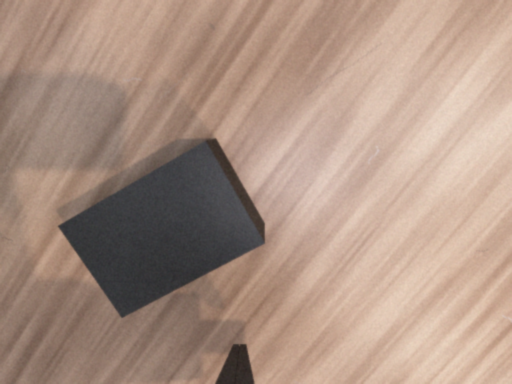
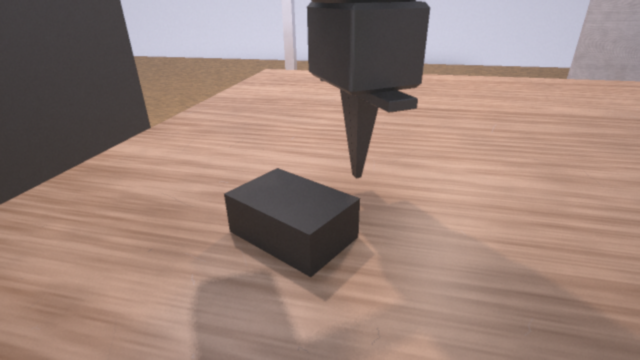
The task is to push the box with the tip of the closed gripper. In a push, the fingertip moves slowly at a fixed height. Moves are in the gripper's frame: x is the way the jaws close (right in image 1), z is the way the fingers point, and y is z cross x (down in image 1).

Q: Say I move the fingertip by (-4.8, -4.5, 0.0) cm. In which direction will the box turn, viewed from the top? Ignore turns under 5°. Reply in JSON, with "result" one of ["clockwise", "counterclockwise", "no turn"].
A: {"result": "clockwise"}
